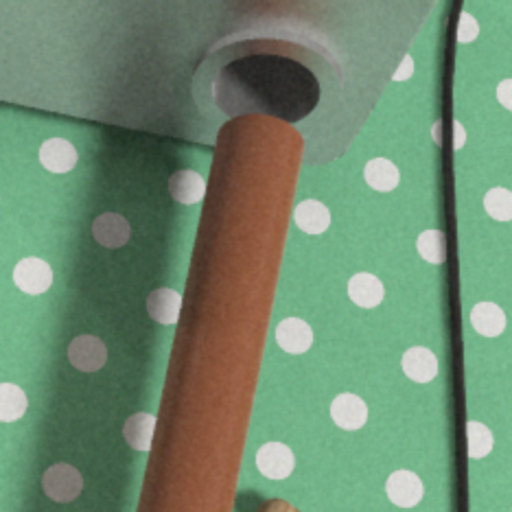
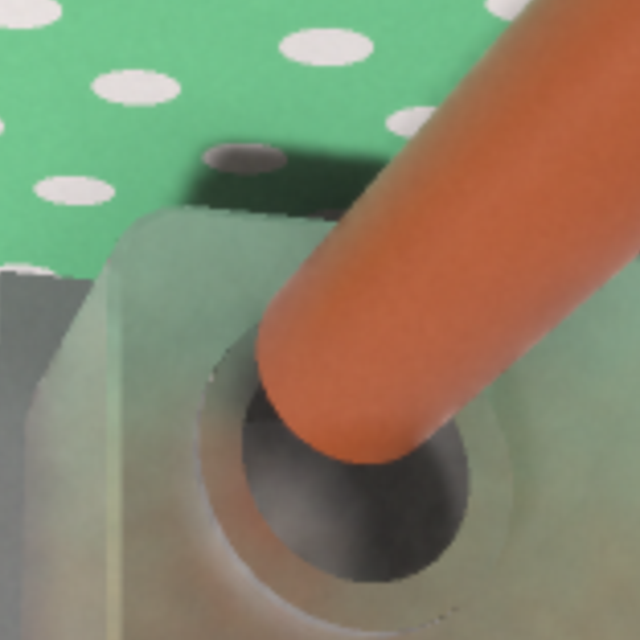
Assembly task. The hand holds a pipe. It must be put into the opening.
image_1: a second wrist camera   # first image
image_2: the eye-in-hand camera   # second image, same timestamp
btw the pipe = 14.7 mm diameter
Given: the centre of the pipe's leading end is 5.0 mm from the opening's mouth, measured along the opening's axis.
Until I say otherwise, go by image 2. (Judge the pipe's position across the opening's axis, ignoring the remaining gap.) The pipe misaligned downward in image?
No
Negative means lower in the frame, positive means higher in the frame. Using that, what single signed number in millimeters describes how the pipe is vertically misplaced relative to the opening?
+5.8 mm
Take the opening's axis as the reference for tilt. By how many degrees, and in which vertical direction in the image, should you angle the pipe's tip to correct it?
2° up
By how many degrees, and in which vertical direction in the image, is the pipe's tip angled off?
2° down
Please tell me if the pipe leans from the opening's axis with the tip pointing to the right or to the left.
left
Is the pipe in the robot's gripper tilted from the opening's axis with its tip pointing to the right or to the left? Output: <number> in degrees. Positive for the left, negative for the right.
4
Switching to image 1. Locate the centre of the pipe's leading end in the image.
(260, 142)
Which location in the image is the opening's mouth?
(265, 92)
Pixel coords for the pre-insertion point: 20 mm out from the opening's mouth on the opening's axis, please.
(251, 203)
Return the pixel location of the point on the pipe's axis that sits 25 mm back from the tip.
(232, 279)
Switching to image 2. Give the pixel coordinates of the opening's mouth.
(355, 460)
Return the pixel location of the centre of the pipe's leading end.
(350, 364)
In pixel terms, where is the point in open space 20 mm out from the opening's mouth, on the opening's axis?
(429, 386)
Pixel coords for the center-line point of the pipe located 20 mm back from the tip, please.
(442, 272)
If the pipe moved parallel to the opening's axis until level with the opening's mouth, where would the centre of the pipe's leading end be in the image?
(334, 383)
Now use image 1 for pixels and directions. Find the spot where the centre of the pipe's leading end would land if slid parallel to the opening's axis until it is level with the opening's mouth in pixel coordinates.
(263, 116)
